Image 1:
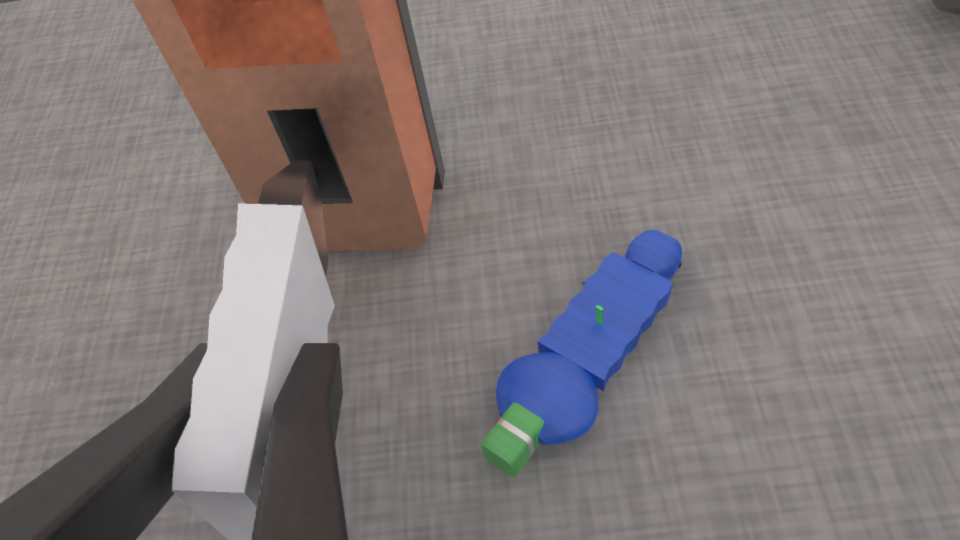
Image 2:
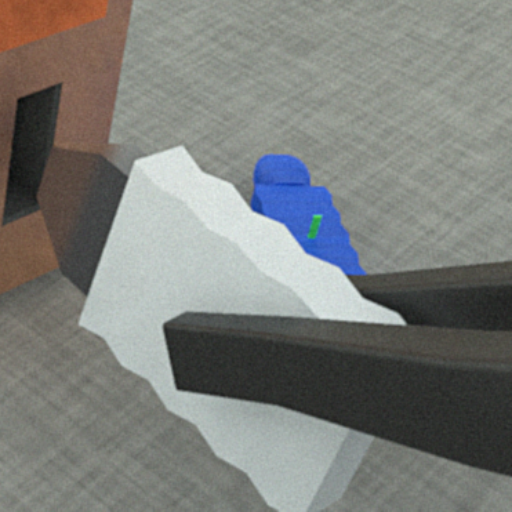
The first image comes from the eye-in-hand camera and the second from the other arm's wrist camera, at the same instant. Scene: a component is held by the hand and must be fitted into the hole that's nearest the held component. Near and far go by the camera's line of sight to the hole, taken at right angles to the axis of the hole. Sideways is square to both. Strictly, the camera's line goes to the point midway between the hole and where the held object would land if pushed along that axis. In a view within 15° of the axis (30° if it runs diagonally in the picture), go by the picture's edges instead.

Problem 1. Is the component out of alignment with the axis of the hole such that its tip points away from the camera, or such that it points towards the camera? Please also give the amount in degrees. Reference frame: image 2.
3 deg towards

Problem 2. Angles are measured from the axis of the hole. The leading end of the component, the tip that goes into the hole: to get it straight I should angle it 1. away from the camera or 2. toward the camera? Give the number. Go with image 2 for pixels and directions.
1

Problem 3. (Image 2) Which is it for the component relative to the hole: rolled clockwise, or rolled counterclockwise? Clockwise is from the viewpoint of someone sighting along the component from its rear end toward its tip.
clockwise

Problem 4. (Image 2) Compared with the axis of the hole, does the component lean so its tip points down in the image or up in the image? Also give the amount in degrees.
2 deg up
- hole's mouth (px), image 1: (312, 159)
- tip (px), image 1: (307, 177)
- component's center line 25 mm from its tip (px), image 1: (289, 269)
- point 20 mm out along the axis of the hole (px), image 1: (295, 226)
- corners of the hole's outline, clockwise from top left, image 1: (271, 113), (314, 111), (348, 200), (311, 201)
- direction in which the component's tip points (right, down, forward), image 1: [0.04, -0.84, 0.53]
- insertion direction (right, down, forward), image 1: [0.06, -0.81, 0.58]
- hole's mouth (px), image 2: (31, 155)
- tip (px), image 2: (51, 170)
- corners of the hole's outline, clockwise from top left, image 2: (20, 101), (58, 86), (41, 206), (5, 221)
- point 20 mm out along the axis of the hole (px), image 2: (97, 209)
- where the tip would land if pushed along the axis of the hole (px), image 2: (31, 154)
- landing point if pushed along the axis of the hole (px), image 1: (312, 159)
